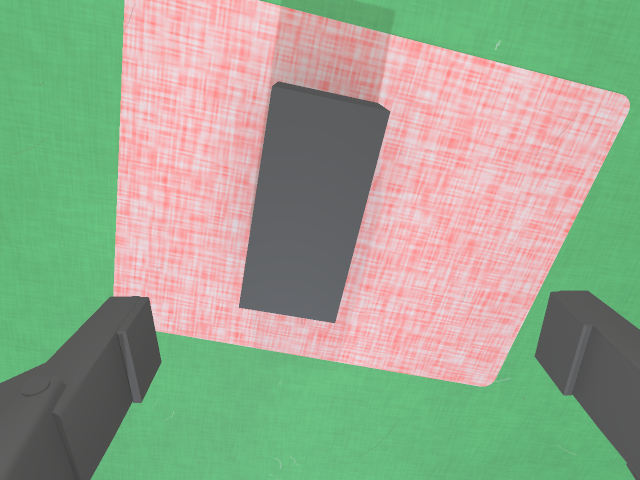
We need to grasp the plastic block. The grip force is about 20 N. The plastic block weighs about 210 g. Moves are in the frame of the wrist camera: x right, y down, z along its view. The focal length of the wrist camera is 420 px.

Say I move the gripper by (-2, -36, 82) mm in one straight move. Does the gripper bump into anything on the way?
No

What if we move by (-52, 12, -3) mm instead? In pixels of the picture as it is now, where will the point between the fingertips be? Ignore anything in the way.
(162, 373)

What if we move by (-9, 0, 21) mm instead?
(319, 314)

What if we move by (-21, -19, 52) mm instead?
(289, 255)

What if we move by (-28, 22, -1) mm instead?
(251, 407)
